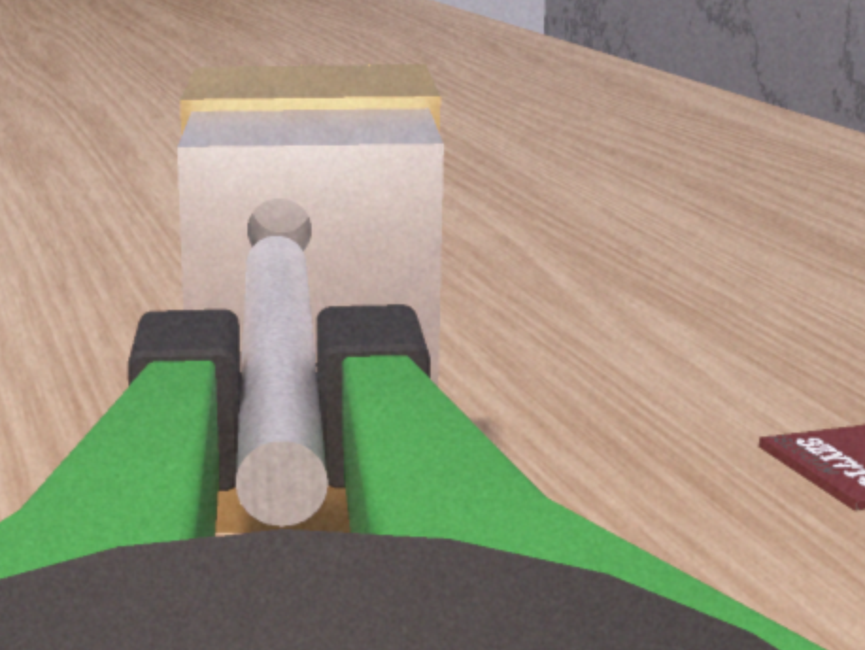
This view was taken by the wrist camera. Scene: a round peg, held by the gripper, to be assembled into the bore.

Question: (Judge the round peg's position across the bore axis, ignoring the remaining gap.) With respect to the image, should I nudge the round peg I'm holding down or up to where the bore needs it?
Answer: down
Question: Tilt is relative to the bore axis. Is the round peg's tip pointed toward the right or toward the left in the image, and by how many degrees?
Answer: Toward the left, 2°
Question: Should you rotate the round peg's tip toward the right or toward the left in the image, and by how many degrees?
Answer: Toward the right, 2°
